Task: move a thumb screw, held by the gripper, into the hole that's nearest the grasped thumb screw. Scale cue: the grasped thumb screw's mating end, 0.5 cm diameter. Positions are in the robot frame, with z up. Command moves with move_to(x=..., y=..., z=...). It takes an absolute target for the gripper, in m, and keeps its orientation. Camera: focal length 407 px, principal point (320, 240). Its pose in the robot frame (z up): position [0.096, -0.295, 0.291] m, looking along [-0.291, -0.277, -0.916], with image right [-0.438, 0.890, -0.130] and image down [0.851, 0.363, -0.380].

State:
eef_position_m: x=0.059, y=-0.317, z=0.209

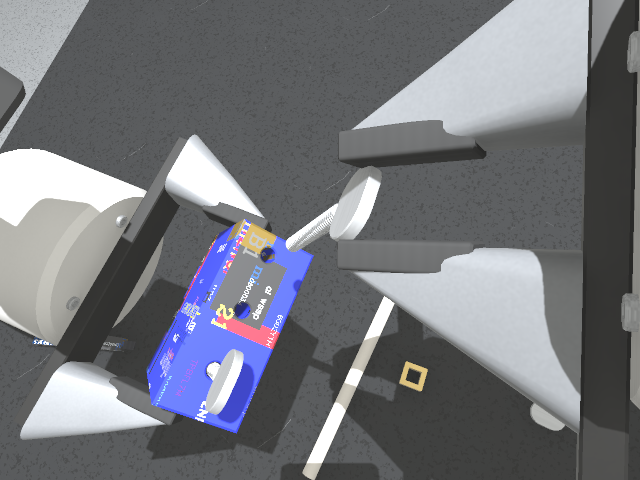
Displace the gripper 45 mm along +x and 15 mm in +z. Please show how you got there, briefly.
Now at x=0.059, y=-0.317, z=0.209
Move by x=0.045, y=0.000, z=0.015
x: 0.059 + 0.045 = 0.104
y: -0.317 + 0.000 = -0.317
z: 0.209 + 0.015 = 0.224
Answer: move_to(x=0.104, y=-0.317, z=0.224)
